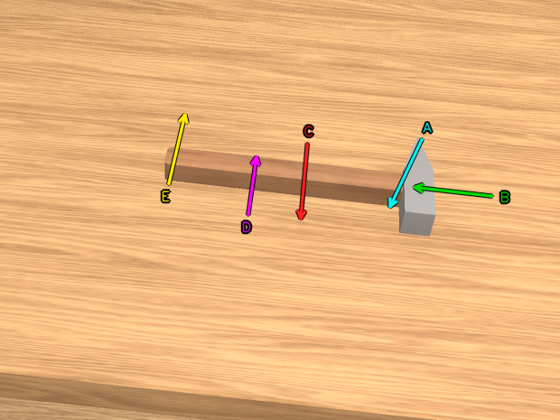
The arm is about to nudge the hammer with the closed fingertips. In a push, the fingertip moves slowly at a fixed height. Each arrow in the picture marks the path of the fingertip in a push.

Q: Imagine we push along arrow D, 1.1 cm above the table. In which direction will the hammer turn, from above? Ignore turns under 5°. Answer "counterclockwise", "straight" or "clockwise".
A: clockwise
